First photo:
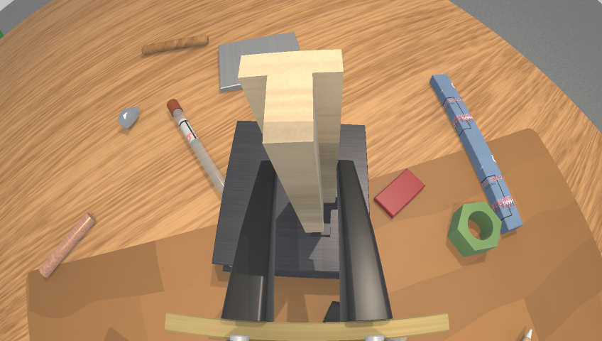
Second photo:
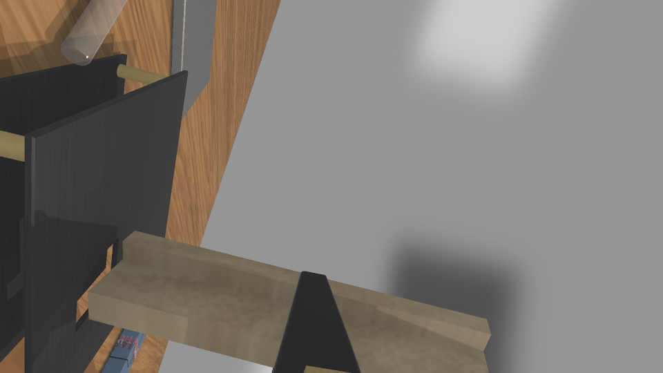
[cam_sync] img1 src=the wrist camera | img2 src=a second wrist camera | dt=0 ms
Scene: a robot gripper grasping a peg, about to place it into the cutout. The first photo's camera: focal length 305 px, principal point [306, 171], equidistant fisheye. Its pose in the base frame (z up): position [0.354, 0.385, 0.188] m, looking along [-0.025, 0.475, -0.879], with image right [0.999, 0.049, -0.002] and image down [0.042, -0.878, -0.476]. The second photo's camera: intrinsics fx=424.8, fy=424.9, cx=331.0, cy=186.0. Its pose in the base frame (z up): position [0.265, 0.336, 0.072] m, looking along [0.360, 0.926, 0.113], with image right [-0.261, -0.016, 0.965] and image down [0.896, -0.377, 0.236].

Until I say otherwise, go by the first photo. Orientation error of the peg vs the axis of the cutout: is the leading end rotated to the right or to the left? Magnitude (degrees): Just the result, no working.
3° right
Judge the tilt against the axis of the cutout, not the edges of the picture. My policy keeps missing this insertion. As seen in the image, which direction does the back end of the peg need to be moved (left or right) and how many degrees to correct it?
Right, 3 degrees
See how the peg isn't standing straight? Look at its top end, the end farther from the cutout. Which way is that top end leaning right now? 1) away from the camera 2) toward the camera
2
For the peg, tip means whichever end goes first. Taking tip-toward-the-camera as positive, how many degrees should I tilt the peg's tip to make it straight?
9 degrees
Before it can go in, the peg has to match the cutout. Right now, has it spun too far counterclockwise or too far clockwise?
counterclockwise
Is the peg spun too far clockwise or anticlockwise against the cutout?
anticlockwise
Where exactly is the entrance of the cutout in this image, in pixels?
[320, 216]
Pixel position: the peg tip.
[314, 211]
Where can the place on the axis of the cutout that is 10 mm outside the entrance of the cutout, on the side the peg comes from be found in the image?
[321, 209]
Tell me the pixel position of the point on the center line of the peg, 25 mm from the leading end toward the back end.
[312, 200]
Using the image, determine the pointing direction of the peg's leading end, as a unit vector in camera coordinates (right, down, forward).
[0.07, 0.34, 0.94]
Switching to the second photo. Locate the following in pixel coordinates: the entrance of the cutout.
[97, 290]
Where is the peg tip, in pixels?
[113, 281]
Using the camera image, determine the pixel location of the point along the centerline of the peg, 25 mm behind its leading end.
[191, 301]
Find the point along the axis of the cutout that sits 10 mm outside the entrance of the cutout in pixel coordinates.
[131, 297]
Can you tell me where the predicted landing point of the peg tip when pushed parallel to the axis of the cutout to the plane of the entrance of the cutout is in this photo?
[100, 278]
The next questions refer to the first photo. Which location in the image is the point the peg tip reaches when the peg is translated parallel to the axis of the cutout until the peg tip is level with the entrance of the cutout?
[314, 214]
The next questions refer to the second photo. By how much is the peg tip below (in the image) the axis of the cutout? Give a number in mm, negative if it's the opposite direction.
-3.6
